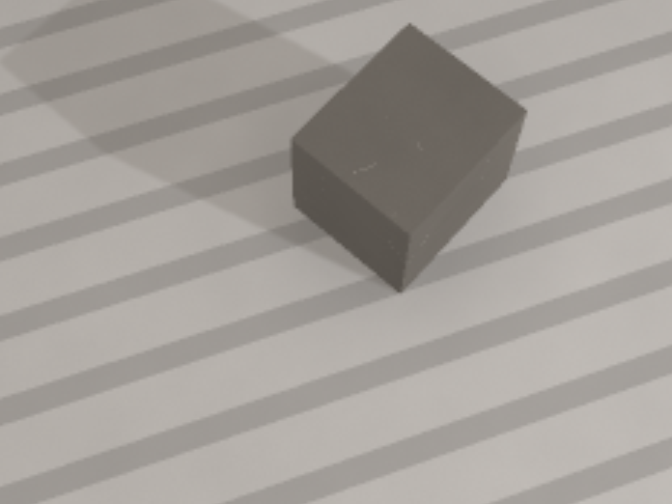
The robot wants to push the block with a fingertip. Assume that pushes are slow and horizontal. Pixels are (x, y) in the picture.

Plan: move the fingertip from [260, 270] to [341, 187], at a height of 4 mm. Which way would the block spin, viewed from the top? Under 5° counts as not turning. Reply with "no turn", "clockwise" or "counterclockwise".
clockwise
